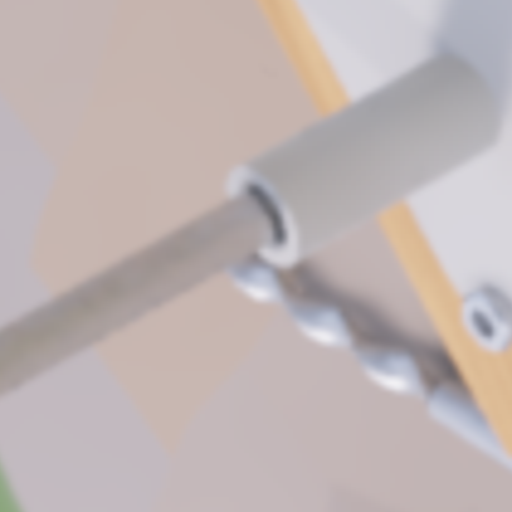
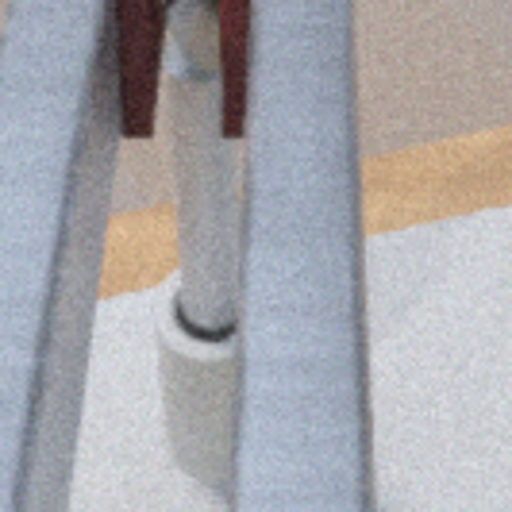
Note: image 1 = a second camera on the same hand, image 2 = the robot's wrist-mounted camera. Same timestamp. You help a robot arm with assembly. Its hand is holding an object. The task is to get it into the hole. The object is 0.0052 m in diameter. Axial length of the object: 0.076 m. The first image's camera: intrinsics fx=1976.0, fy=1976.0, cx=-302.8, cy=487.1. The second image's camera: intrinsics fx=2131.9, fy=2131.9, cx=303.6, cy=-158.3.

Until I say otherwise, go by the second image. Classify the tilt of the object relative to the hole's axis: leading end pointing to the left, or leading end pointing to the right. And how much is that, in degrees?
0 deg
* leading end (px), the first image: [258, 216]
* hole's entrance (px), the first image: [262, 216]
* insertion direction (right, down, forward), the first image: [0.86, -0.49, 0.13]
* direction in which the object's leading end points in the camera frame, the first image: [0.86, -0.49, 0.13]
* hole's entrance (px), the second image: [211, 308]
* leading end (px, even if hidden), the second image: [213, 304]
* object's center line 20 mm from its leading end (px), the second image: [205, 164]
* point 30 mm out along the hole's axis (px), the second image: [198, 88]
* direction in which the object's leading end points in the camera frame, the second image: [0.00, 0.69, 0.72]
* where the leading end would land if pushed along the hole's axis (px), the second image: [213, 305]
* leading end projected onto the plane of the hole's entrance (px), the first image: [260, 215]
